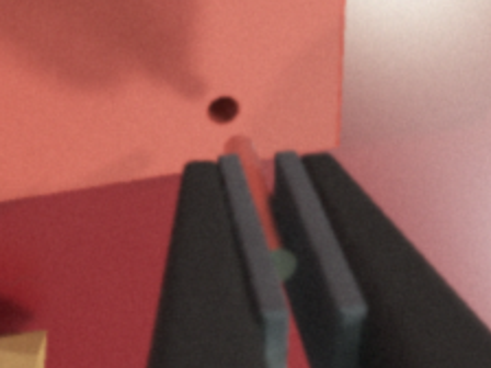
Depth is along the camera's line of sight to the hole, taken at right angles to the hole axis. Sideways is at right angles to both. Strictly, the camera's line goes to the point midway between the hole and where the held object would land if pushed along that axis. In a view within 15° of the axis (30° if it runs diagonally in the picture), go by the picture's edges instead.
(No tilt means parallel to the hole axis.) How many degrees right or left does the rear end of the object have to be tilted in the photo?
2° right.
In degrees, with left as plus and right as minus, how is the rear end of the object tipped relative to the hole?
+2°
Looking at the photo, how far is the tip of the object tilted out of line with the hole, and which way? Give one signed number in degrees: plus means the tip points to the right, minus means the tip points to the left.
2°
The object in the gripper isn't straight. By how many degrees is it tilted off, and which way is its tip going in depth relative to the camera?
9°, tip away from the camera
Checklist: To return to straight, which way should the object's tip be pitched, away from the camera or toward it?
The tip should be pitched 9° toward the camera.
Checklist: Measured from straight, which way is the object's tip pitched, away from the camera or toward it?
The tip is pitched 9° away from the camera.
